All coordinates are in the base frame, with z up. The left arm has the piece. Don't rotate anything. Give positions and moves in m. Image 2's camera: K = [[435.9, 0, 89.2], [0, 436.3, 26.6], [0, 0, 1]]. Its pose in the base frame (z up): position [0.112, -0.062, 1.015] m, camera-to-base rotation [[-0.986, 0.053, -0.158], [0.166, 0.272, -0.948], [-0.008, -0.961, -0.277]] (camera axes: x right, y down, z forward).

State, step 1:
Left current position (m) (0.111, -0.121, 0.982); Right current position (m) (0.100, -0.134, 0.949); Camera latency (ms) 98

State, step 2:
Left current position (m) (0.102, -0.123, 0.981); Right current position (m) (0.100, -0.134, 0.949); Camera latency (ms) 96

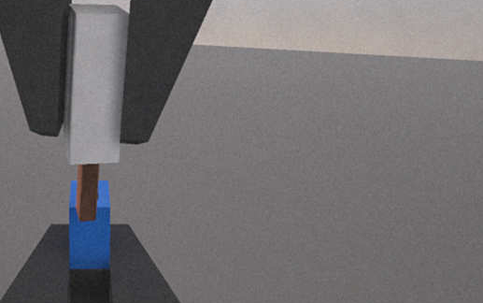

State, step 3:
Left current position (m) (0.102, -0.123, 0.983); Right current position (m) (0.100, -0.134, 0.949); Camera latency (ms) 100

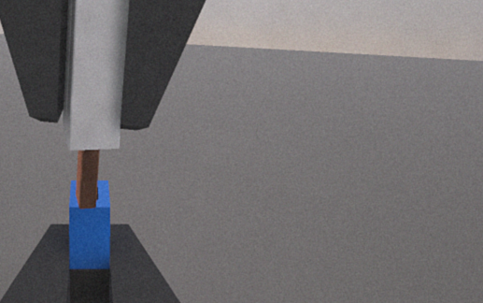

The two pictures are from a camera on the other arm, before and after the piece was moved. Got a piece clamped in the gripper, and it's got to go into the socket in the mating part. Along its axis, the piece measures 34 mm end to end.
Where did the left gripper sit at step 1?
(0.111, -0.121, 0.982)
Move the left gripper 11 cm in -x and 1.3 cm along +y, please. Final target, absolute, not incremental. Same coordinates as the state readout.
(-0.008, -0.110, 0.983)
